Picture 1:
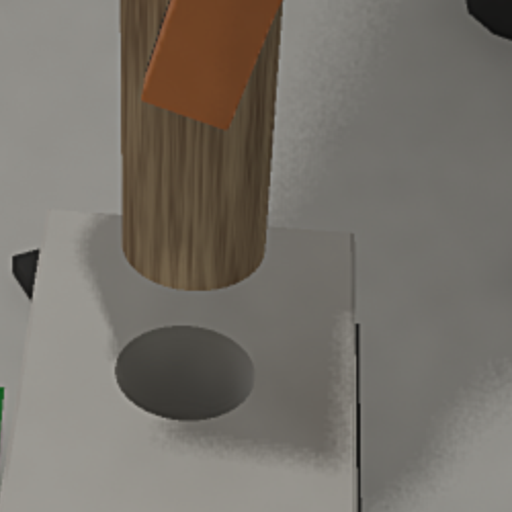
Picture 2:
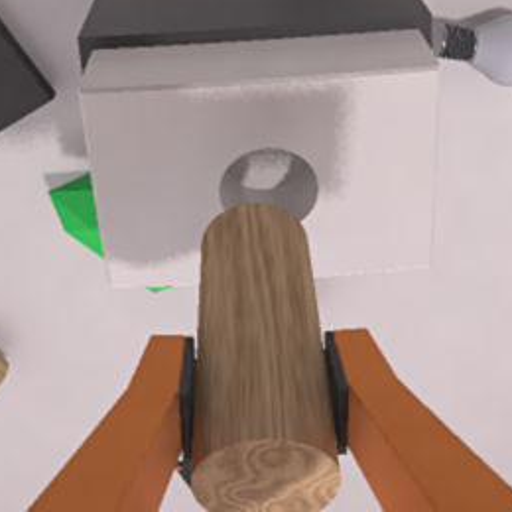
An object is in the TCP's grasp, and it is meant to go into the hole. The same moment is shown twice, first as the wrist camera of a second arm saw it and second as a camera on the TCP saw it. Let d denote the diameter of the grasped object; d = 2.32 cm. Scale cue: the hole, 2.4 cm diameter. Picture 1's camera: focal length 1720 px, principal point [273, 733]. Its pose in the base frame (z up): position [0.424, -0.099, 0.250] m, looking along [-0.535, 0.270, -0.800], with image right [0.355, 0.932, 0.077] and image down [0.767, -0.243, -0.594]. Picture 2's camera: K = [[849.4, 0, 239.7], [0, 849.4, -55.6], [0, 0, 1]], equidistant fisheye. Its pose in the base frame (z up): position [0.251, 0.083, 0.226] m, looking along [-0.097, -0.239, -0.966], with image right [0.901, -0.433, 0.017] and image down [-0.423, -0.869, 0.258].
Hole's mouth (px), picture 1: [185, 372]
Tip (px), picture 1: [193, 244]
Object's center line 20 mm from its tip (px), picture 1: [197, 136]
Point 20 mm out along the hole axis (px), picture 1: [189, 277]
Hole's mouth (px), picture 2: [268, 191]
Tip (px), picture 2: [254, 247]
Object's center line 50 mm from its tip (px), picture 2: [262, 416]
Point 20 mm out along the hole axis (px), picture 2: [273, 238]
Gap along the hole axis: 23 mm
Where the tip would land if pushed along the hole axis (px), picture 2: [251, 191]
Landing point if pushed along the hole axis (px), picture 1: [188, 356]
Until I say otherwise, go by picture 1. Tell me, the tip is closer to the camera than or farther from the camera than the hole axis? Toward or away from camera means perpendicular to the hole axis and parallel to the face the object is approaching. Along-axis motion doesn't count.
Farther
